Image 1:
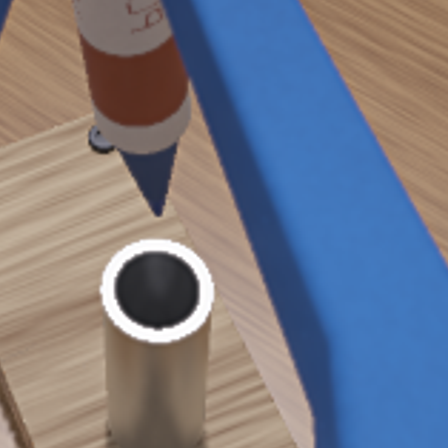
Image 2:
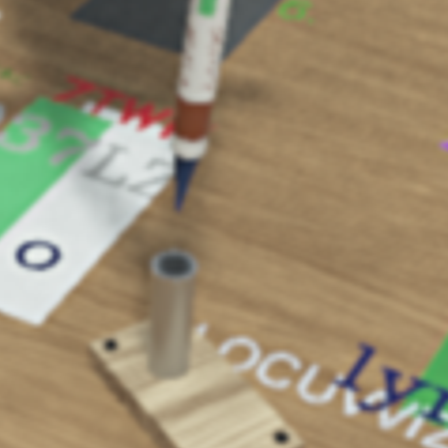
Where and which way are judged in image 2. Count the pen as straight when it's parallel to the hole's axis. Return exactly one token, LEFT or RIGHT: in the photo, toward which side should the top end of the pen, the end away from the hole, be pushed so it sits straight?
LEFT

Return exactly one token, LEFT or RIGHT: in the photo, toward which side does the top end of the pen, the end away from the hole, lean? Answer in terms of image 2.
RIGHT

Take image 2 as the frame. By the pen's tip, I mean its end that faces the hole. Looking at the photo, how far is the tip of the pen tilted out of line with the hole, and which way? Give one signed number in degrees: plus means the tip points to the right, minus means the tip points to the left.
-4°
